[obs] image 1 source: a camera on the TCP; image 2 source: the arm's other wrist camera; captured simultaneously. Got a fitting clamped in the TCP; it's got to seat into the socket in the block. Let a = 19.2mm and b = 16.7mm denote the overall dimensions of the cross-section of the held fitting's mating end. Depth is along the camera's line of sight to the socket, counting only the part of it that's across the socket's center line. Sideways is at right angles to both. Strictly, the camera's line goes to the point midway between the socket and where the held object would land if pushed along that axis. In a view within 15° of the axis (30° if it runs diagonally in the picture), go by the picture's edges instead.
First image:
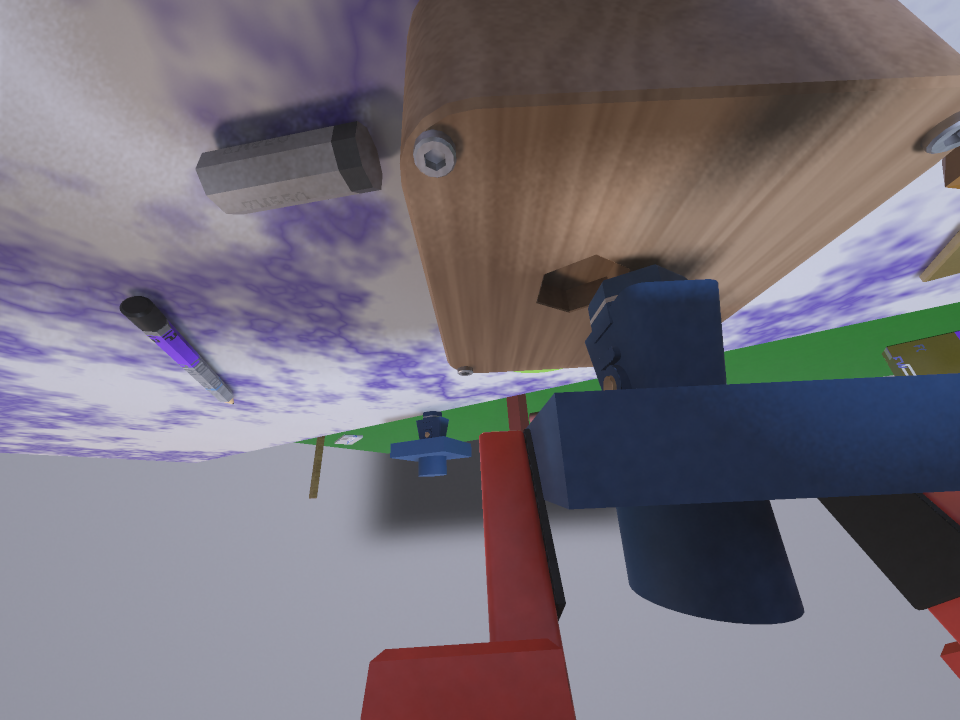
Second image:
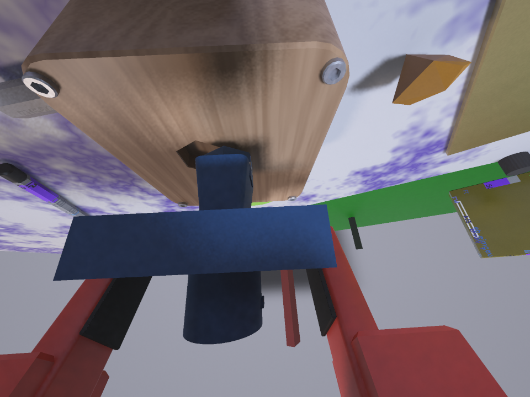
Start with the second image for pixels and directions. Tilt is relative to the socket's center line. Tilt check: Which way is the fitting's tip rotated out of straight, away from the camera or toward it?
The tip is rotated 3.4° toward the camera.
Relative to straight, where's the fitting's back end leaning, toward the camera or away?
It's leaning away from the camera.
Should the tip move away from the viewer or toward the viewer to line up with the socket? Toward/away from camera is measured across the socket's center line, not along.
Away
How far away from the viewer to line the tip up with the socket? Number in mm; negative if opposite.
+4.7
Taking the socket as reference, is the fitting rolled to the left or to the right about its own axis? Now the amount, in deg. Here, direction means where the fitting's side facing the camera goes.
0.7 deg left
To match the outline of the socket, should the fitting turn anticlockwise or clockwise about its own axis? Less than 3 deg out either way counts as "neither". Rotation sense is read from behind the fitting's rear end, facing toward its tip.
neither
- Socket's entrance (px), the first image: (581,287)
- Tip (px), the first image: (633,291)
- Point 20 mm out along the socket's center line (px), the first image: (599,373)
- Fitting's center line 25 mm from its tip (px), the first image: (661,410)
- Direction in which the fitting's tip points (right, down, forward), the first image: [-0.04, -0.94, 0.34]
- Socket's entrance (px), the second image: (205,158)
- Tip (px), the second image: (229,160)
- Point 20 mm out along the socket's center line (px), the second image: (200,206)
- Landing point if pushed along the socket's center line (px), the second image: (229,154)
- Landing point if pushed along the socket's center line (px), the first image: (630,279)
